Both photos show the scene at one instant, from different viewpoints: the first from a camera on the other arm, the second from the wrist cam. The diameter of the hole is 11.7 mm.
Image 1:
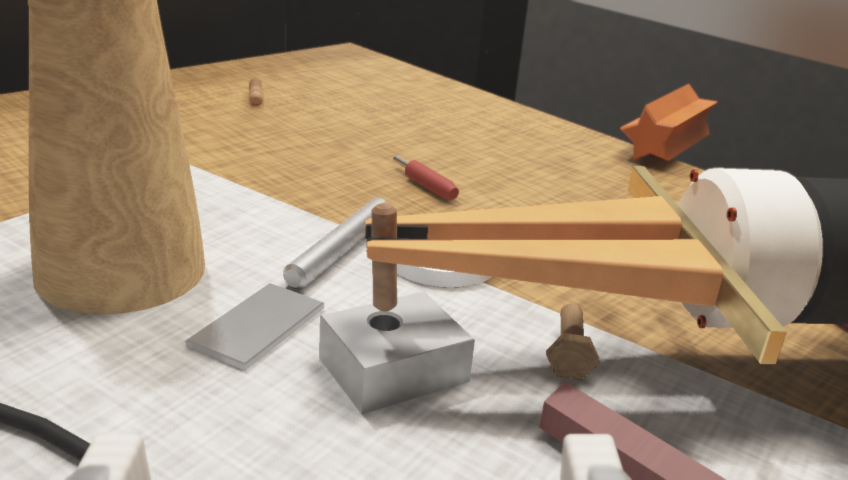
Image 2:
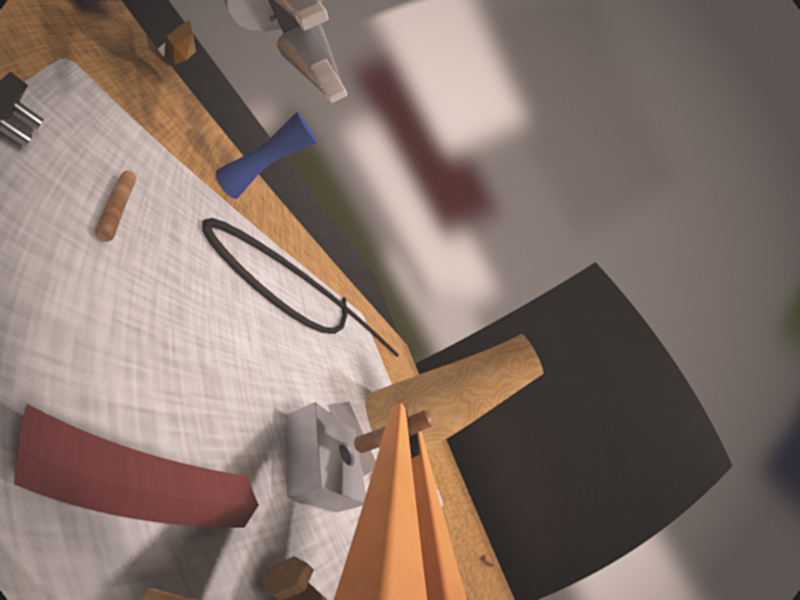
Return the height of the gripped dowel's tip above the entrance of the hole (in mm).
7.2 mm
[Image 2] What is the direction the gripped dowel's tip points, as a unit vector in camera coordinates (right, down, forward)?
[-0.91, 0.42, 0.03]
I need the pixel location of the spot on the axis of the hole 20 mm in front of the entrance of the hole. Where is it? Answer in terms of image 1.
x=388, y=275
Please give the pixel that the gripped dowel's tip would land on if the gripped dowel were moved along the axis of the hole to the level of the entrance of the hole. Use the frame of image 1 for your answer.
x=383, y=323
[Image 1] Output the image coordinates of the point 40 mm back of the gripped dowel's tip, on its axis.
x=384, y=207
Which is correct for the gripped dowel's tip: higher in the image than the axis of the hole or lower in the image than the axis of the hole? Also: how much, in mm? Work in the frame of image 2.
higher, 2.0 mm
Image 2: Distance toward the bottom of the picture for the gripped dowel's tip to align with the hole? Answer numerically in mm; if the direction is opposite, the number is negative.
2.0
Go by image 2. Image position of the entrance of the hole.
x=346, y=454
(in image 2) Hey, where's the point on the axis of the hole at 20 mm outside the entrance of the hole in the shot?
x=380, y=441
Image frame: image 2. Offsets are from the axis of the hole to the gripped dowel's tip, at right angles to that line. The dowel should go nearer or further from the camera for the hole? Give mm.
Further, 0.8 mm.
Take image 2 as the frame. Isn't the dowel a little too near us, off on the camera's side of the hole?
Yes
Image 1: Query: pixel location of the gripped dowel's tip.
x=385, y=307
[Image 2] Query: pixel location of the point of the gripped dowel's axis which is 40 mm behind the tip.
x=430, y=417
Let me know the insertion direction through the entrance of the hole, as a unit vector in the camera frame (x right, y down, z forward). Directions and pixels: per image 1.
[-0.08, 0.89, 0.46]
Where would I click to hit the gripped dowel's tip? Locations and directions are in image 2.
x=356, y=446
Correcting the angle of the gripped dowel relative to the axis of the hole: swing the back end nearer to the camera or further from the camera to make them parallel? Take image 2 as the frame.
nearer
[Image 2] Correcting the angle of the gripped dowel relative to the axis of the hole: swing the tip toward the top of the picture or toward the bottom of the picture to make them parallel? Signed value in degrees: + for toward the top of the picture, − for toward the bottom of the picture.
-1.5
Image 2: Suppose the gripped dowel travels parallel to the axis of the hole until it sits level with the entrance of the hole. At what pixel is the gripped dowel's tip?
x=344, y=450
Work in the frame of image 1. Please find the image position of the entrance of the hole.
x=385, y=320
